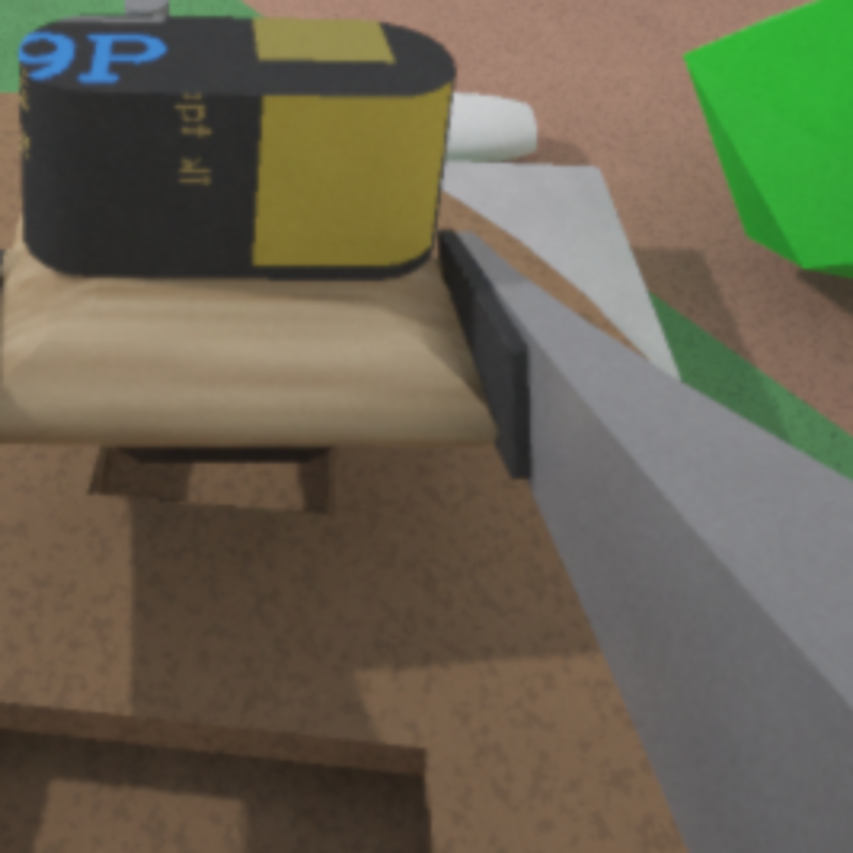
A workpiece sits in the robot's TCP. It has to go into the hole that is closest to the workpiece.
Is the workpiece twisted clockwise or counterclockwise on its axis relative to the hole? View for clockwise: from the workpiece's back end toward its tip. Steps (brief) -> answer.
Across its tip, its midline runs from [142, 397] to [297, 398]
Matched to the hole, that would run from [144, 388] to [297, 407]
So it's rolled about 9° counterclockwise
So: Counterclockwise
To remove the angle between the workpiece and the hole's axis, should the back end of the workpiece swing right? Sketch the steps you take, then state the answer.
Tip at [220, 398]
50 mm back along its center line: [237, 75]
If it were straight, that would be at [205, 81]
The difference has a component of 32.2 px right
At about 8.16 px/mm, that's 32.2 / 8.16 = 3.9 mm
Its back end leans asin(3.9 / 50) = 4° that way, so its tip points left
So: No
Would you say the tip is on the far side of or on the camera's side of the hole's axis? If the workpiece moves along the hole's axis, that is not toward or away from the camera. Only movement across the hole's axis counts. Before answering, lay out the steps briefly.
Tip at [220, 398], hole at [223, 403]
Gap along the axis ≈ 9.2 mm
Pushed straight in, it lands at [222, 448]
Its miss has a component of 44.8 px towards the camera
Scale that way ≈ 5.74 px/mm
Offset = 44.8 / 5.74 = 7.8 mm
So: Camera's side
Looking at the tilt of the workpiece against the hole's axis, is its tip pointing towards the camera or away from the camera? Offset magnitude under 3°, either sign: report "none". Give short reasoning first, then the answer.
If it were straight, the workpiece would be seen about 44° from end-on
It's seen about 45° from end-on
Its back end leans 45 - 44 = 1° away from the camera, so its tip points towards the camera
So: none
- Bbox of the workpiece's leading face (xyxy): [139, 340, 305, 463]
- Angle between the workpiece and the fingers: 75°
